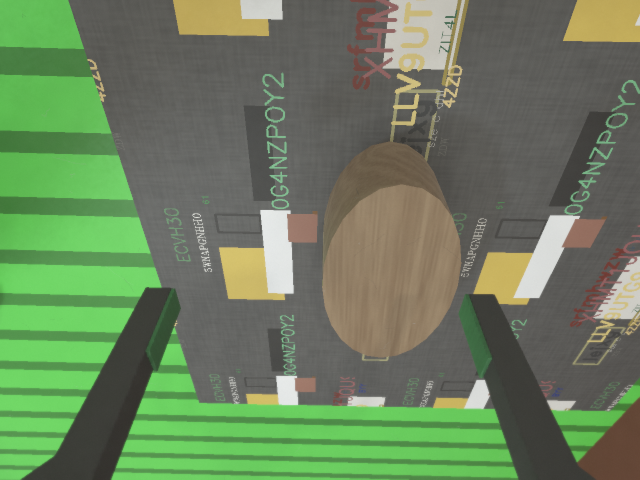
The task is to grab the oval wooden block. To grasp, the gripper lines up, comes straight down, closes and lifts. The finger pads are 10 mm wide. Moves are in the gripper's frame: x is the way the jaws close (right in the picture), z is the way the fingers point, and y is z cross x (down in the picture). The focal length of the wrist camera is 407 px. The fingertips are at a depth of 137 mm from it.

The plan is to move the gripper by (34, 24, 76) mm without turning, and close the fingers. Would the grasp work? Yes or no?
Yes
